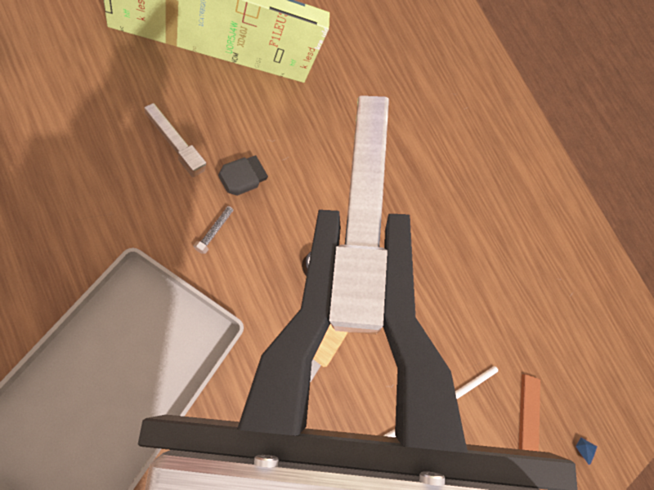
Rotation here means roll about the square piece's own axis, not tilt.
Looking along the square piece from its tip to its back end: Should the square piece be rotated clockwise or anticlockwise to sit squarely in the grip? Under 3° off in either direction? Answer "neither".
neither
